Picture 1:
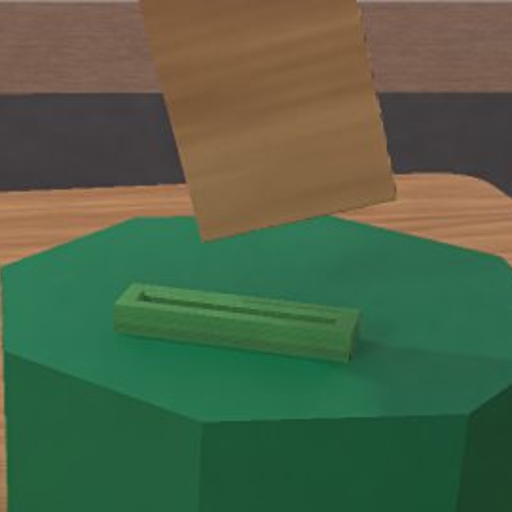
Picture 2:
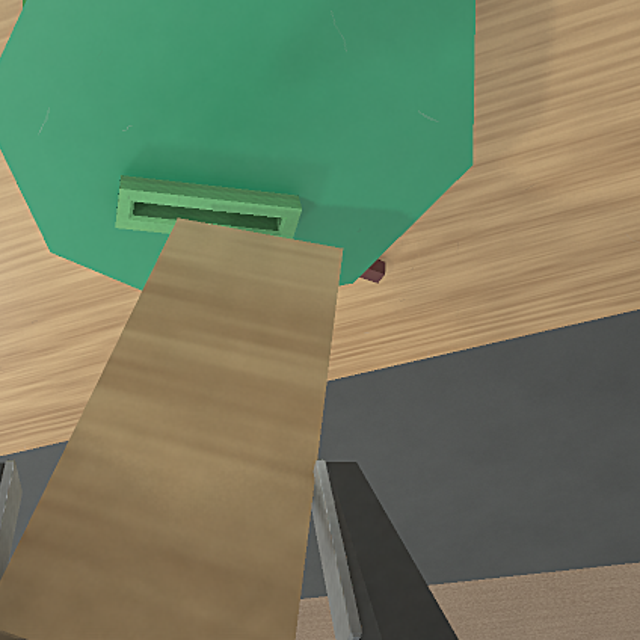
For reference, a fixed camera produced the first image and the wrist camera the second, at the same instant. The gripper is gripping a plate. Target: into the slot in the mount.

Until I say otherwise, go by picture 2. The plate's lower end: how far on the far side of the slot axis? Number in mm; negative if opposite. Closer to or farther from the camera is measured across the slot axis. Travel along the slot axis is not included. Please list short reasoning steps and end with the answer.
Picture 2: tip at [257, 239], slot at [207, 218]
Picture 1: tip at [298, 218], slot at [237, 307]
Let g be the gap along the axis, d the offset away from picture 2's camera, and s the offset to the right in picture 2
s ≈ 9.6 mm
In picture 2 it looks 4.7 mm out along the axis: 0.61 g + 0.79 d - 0.05 s = 4.7
In picture 1 it looks 14.8 mm out along the axis: 0.93 g - 0.36 d + 0.03 s = 14.8
Solving: g = 14.0 mm, d = -4.2 mm
So: -4.2

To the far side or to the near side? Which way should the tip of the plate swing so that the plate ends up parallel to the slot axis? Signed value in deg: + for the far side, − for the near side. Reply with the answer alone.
-3

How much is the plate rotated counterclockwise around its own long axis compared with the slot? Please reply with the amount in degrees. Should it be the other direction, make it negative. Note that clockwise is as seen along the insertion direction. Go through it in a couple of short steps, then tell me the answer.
Across its tip, its midline runs from [178, 224] to [341, 254]
Matched to the slot, that would run from [178, 216] to [339, 263]
So it's rolled about 7° counterclockwise
So: 7

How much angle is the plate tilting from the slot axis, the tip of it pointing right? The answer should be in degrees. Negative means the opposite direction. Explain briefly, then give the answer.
Tip at [257, 239]
50 mm back along its center line: [190, 462]
If it were straight, that would be at [299, 479]
The difference has a component of 106.7 px left
At about 7.56 px/mm, that's 106.7 / 7.56 = 14.1 mm
Its back end leans asin(14.1 / 50) = 16° that way, so its tip points right
So: 16

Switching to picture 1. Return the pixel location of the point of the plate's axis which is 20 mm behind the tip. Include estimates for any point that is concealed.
[270, 99]

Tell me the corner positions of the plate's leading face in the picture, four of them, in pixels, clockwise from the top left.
[204, 236], [397, 194], [397, 200], [202, 243]

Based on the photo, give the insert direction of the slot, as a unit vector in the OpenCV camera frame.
[-0.01, 0.89, 0.46]

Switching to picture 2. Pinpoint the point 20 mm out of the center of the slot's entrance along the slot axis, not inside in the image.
[212, 281]

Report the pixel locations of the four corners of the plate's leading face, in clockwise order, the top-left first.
[178, 217], [343, 248], [340, 261], [177, 230]

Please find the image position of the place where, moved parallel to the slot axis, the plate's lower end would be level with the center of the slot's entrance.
[250, 197]

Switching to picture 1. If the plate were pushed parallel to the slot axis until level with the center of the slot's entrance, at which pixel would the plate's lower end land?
[292, 298]

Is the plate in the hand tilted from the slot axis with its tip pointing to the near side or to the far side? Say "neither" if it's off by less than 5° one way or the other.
neither
